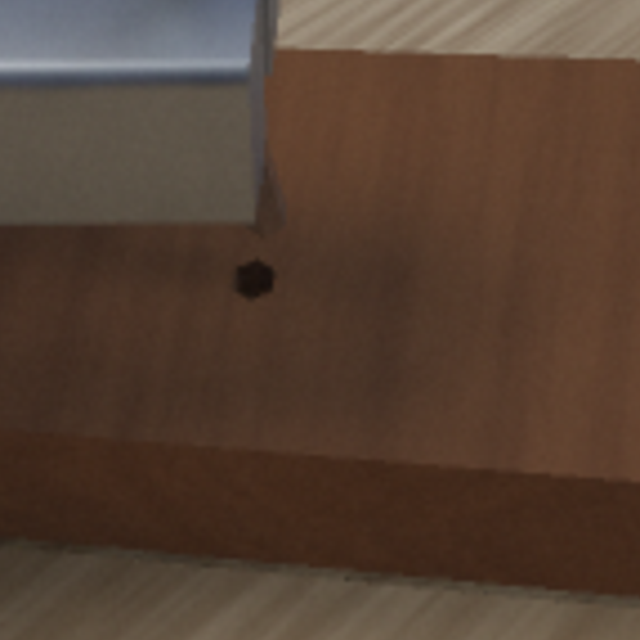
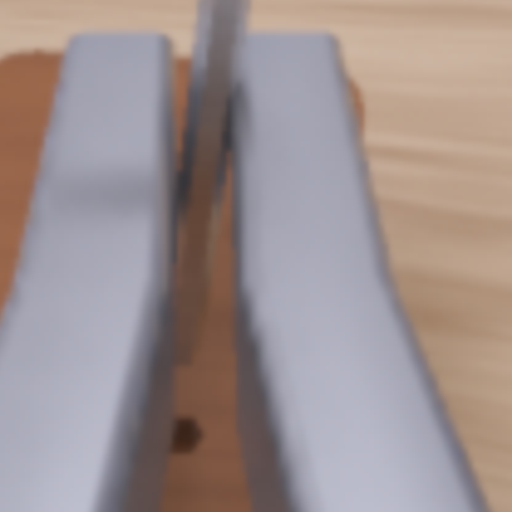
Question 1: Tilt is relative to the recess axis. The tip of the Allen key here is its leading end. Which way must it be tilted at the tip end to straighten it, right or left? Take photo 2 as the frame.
right

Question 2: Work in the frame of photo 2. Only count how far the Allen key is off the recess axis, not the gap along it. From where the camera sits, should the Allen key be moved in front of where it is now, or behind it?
in front

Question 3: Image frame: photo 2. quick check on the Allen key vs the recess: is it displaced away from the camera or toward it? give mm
away from the camera, 2 mm

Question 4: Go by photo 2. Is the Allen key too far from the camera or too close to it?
Too far from the camera, by 2 mm.
